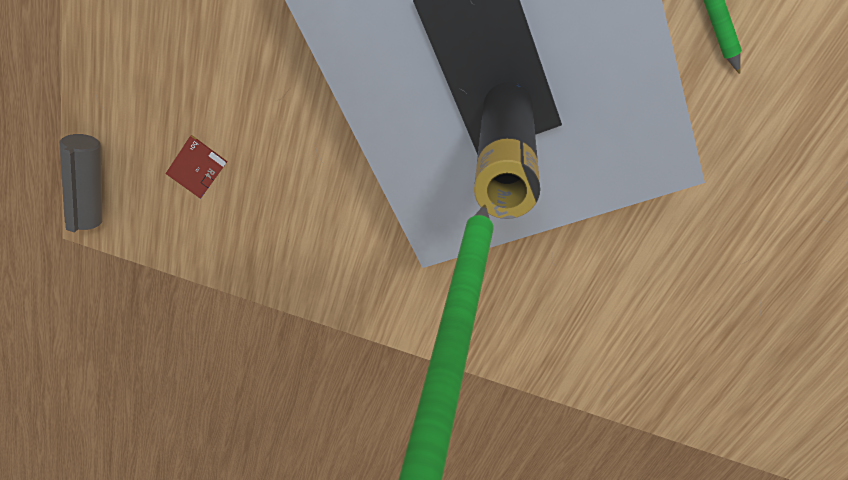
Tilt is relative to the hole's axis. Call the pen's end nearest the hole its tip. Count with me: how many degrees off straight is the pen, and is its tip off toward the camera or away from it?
7 degrees, toward the camera.
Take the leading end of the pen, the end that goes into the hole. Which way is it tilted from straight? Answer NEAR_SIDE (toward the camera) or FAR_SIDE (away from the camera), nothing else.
NEAR_SIDE
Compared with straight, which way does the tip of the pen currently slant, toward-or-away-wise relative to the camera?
Toward the camera
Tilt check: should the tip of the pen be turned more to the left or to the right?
left
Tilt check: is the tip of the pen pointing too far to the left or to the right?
right
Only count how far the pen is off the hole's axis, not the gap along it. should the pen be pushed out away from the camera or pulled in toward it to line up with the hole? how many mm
pulled in toward the camera, 4 mm
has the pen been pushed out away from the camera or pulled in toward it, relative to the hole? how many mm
pushed out away from the camera, 4 mm
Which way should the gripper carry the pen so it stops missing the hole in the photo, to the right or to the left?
It should carry it to the right.
